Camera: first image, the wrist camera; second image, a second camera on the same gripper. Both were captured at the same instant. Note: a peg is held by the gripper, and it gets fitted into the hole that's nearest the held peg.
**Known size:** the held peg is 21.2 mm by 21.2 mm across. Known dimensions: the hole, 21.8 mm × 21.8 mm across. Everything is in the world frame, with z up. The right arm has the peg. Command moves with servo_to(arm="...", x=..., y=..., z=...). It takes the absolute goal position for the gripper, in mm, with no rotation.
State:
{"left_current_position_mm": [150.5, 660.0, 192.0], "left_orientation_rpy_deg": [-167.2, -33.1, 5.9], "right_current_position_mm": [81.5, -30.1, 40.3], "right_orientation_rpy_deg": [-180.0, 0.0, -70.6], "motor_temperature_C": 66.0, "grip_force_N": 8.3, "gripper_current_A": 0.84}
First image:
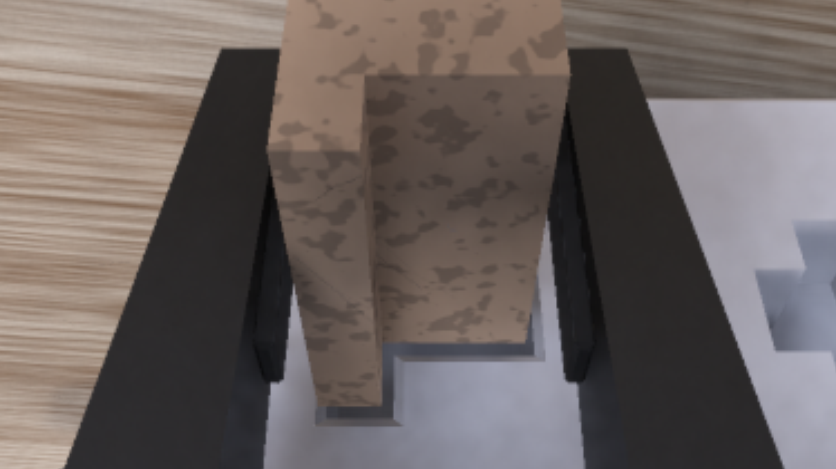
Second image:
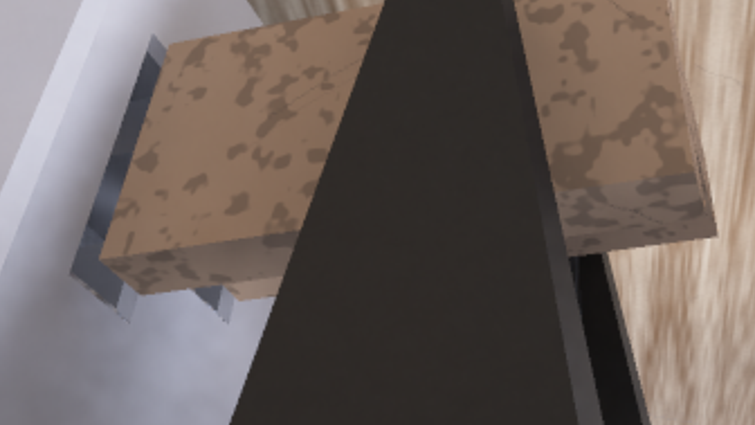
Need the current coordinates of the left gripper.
[150.5, 660.0, 192.0]
